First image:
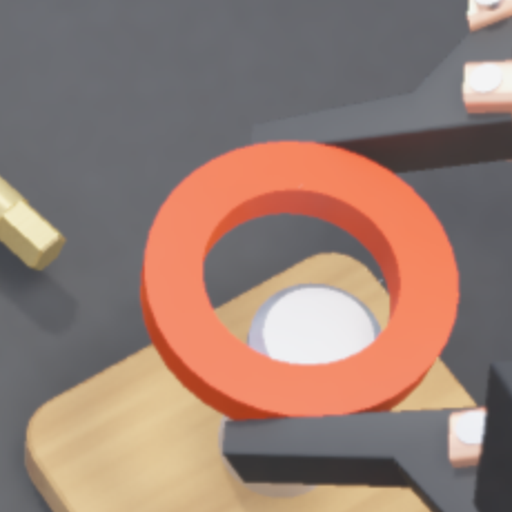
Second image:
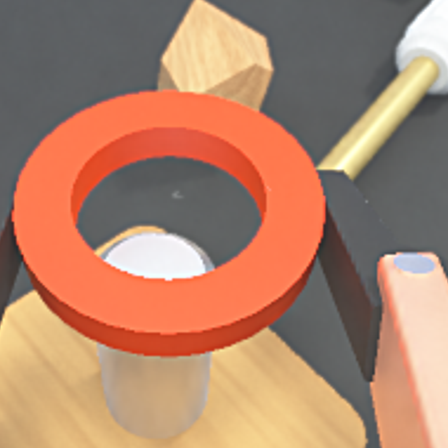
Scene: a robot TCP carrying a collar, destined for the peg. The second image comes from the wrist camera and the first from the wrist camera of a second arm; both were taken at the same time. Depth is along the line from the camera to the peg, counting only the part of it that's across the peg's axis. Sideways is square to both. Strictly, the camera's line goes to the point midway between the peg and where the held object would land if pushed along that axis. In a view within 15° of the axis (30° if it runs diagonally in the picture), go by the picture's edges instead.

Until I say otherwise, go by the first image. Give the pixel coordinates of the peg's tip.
[319, 336]

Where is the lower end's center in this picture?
[292, 296]

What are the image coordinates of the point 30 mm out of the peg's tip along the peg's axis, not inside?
[359, 231]

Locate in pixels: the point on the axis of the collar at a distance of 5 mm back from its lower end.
[299, 280]

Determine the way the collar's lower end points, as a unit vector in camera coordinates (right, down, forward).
[-0.01, 0.39, 0.92]

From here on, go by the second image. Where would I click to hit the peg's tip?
[152, 276]

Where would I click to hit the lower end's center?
[168, 224]

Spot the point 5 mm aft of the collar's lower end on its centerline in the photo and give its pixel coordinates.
[168, 203]

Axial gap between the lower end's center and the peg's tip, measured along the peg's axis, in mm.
6.2 mm

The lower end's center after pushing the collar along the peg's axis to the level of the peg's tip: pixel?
[169, 249]

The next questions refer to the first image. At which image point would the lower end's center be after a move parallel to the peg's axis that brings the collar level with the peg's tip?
[286, 316]

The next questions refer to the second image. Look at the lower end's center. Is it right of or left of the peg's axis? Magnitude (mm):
Right, 2.5 mm

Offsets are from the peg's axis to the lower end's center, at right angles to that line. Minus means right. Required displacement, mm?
2.5 mm

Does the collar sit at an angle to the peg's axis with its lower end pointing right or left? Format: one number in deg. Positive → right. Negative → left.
1

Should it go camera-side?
Yes.

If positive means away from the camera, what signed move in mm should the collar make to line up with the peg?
-5.0 mm

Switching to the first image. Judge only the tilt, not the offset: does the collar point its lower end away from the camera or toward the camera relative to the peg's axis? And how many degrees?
0 degrees

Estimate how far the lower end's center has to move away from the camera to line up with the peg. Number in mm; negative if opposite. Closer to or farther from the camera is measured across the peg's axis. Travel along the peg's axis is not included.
-1.3

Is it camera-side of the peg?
No.
